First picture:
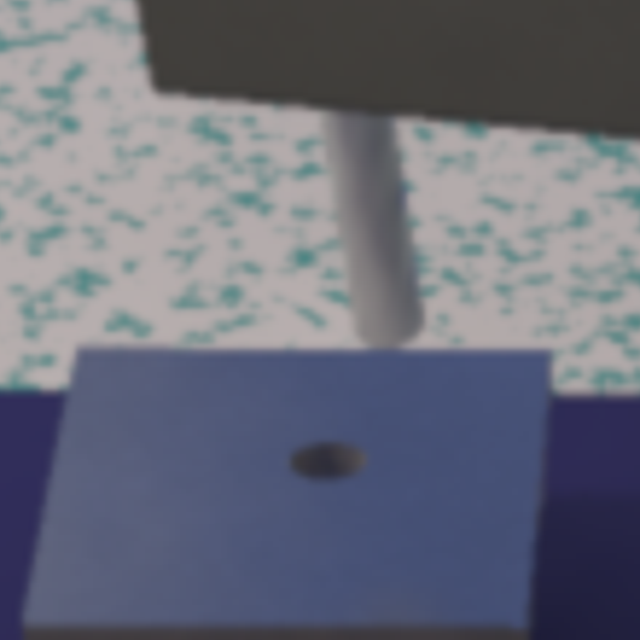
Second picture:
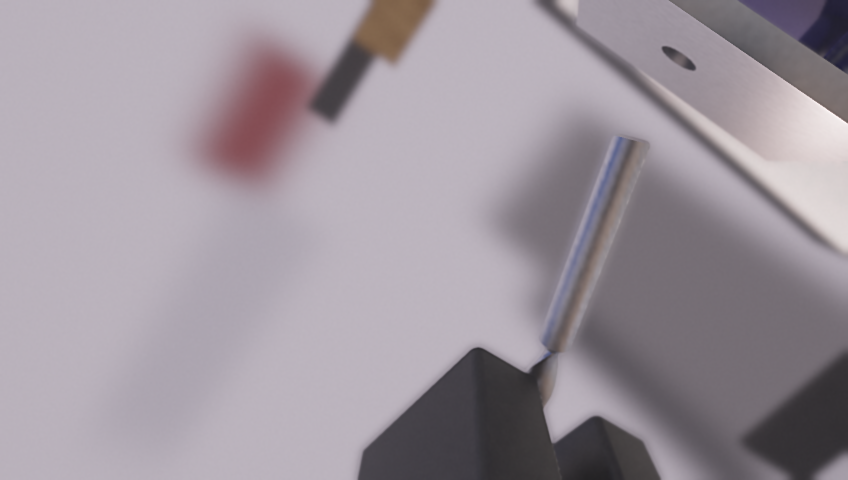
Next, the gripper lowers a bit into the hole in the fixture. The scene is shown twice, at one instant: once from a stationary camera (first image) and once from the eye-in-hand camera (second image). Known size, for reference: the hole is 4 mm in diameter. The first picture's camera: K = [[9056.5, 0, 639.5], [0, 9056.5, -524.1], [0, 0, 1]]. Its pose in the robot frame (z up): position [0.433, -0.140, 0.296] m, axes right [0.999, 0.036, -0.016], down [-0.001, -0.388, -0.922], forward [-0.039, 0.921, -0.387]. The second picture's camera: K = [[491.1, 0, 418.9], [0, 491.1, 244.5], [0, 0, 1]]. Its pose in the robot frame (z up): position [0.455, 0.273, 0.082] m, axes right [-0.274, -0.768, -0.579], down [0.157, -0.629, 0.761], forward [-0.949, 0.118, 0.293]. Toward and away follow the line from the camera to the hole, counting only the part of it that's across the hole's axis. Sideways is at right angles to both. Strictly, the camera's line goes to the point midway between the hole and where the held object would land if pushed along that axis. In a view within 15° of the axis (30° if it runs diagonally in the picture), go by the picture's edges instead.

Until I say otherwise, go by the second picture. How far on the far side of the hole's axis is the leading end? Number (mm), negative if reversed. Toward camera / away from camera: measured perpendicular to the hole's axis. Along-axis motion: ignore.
-3.4

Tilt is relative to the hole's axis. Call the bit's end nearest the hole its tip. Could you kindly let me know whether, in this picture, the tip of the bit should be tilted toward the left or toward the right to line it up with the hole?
The tip should be tilted toward the right.

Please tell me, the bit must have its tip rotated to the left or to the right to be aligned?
To the right.
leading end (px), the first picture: [389, 326]
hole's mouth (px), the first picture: [327, 461]
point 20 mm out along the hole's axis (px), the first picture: [316, 114]
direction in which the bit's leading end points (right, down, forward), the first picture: [0.08, 0.72, 0.68]
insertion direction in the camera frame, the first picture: [0.02, 0.92, 0.39]
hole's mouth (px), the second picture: [678, 58]
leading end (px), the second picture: [633, 136]
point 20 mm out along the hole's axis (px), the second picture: [546, 215]
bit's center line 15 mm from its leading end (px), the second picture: [579, 276]
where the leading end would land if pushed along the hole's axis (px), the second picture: [699, 59]
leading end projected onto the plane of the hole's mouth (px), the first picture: [393, 474]

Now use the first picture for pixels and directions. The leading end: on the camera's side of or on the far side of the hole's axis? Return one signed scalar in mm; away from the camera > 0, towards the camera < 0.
-1.6

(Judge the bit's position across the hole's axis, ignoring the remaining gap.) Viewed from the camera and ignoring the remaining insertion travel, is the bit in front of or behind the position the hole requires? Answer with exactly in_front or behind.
in_front

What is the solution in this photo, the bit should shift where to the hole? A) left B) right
A

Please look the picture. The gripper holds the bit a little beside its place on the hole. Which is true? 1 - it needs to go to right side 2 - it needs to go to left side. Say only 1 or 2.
2
